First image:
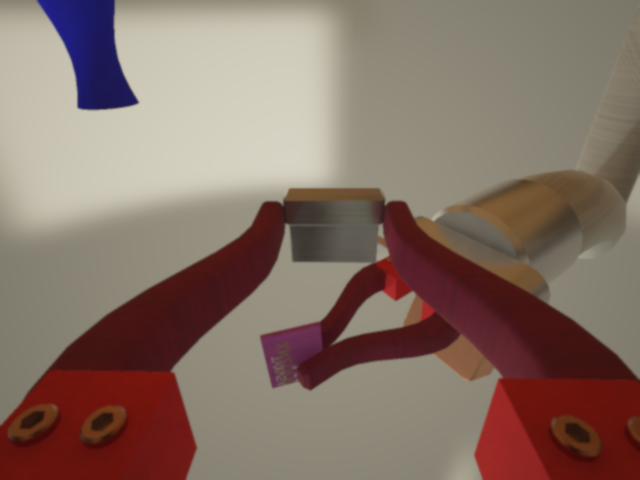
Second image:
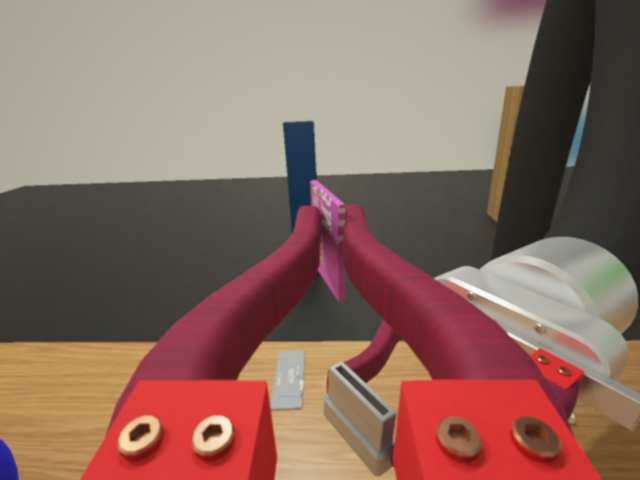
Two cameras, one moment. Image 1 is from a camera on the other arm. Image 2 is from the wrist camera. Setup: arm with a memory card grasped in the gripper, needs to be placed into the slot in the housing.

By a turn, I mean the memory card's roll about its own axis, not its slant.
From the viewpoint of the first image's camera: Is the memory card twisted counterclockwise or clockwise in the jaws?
clockwise
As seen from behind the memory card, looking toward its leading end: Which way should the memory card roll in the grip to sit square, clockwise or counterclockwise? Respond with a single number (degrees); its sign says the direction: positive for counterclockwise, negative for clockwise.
-20
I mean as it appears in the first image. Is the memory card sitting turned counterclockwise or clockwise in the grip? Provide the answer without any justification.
clockwise
